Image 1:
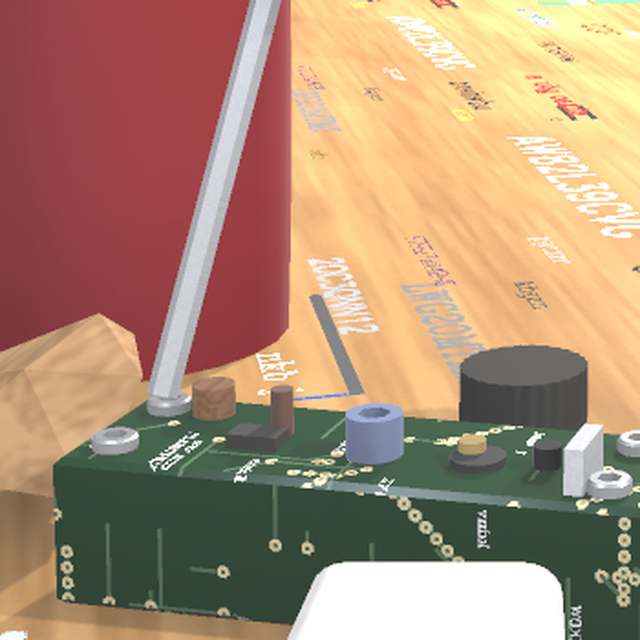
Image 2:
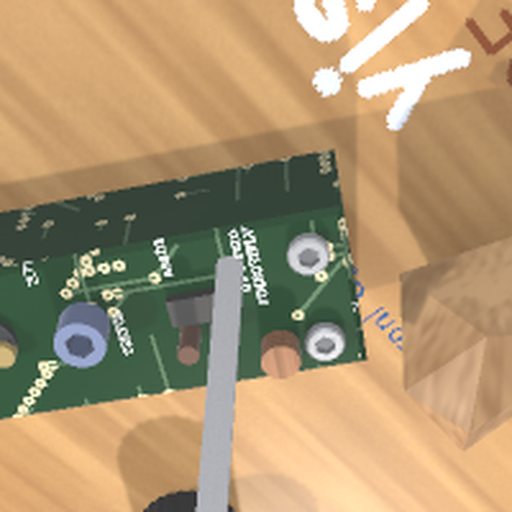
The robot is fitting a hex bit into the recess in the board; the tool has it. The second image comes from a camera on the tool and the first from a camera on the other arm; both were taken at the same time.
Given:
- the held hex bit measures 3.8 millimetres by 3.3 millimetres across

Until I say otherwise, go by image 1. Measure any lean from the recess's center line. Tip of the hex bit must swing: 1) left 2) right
2
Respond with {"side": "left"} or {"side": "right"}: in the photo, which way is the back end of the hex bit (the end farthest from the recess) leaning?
{"side": "right"}
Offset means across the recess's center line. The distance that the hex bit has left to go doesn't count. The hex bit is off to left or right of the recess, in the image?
Left
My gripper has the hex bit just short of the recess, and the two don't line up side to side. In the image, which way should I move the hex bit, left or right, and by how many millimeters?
Right, 25.9 mm
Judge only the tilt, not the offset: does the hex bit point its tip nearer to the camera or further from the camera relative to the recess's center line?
Nearer
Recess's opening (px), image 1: (374, 412)
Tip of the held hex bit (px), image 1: (161, 397)
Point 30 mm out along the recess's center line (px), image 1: (373, 186)
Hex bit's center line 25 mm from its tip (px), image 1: (212, 202)
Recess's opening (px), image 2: (79, 345)
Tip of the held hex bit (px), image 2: (230, 263)
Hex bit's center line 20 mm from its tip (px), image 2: (220, 399)
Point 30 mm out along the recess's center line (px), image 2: (44, 493)
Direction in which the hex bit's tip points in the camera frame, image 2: [0.05, -0.86, 0.51]
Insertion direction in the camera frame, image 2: [0.01, -0.62, 0.79]
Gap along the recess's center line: 3.8 mm
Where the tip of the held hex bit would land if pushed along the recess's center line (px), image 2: (231, 249)
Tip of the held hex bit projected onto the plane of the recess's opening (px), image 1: (162, 426)
